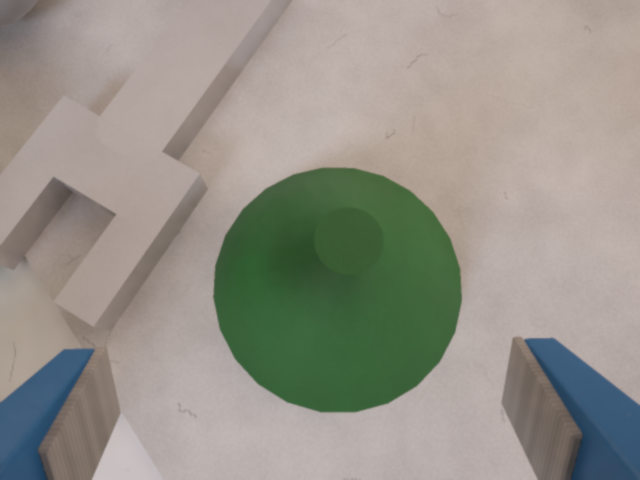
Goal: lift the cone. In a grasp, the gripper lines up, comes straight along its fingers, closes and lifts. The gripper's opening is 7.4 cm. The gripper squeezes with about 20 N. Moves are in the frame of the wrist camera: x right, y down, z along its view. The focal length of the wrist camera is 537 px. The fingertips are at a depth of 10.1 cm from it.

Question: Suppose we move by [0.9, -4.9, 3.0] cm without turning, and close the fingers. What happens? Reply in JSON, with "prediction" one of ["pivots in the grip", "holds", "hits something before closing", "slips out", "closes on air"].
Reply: {"prediction": "closes on air"}

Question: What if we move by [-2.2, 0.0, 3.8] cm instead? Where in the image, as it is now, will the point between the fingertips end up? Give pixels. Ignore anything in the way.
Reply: [230, 338]
